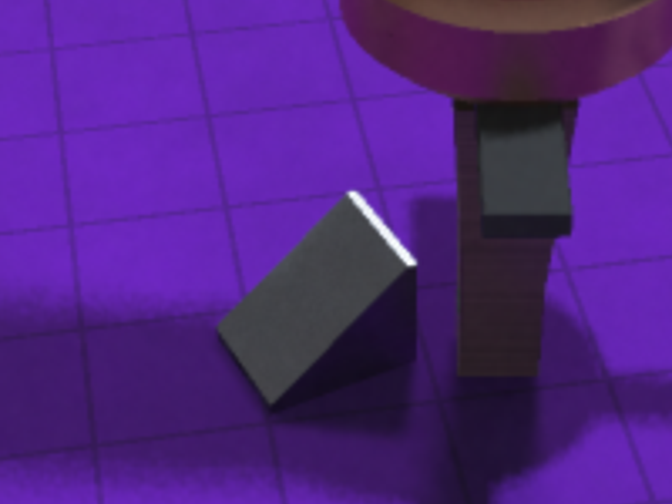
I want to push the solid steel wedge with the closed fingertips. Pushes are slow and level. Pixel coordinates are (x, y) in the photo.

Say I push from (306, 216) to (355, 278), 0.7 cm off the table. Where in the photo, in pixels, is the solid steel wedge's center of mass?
(333, 308)

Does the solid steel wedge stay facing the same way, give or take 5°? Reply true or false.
false
